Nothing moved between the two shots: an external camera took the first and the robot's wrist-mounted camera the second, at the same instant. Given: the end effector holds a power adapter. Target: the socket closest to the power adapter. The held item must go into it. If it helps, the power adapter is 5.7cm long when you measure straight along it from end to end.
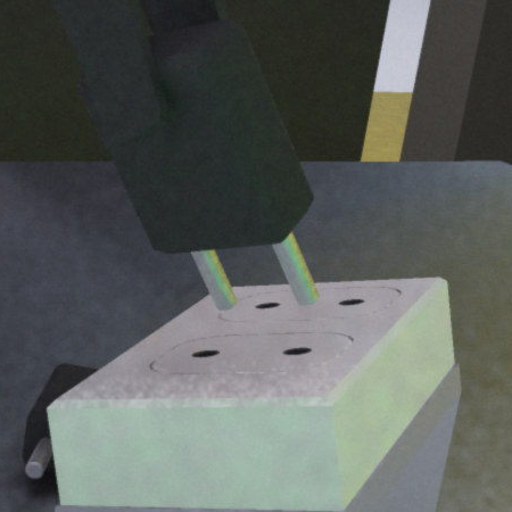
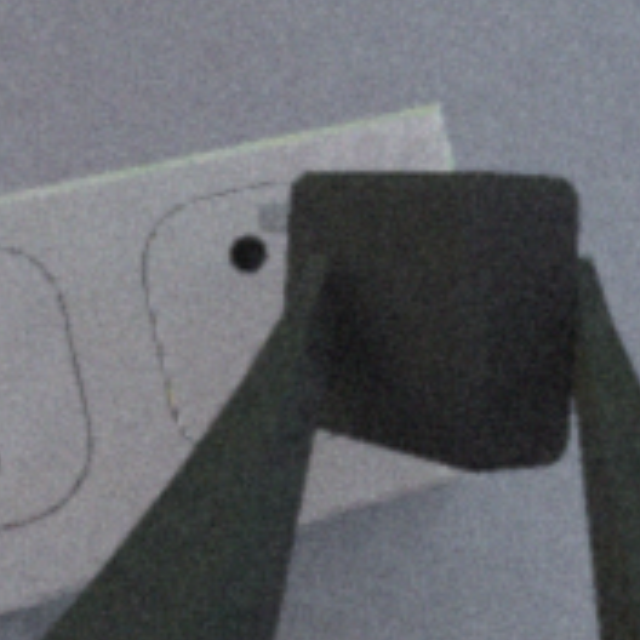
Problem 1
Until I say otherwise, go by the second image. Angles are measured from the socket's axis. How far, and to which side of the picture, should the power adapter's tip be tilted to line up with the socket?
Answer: 21° to the right
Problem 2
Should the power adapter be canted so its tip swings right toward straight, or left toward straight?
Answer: Right
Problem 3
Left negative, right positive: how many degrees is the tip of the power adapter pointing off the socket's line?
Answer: -21°
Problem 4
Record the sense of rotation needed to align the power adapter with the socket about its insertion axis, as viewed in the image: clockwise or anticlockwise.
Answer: anticlockwise
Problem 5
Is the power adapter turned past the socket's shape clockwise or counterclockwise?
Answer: clockwise
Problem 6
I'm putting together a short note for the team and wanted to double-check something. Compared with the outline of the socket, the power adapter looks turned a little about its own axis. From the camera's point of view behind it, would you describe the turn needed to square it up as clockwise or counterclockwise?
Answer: Counterclockwise
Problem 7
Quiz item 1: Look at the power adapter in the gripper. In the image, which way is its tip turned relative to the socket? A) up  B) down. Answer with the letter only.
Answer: A
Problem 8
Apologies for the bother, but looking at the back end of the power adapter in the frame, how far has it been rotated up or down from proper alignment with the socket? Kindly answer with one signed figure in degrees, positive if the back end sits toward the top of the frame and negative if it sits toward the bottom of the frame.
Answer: -5°
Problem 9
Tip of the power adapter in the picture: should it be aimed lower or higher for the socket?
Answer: lower
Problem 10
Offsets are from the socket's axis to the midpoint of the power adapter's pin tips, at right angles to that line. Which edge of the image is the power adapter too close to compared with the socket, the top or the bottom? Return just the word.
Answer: top
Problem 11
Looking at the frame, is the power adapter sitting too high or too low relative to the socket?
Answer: Too high
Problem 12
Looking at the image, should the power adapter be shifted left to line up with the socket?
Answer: No
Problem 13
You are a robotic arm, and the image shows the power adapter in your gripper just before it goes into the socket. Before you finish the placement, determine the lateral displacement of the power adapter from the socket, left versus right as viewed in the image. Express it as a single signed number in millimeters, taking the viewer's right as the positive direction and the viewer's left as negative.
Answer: -1 mm
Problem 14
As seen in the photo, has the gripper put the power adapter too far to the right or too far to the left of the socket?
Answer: It has put it too far to the left.
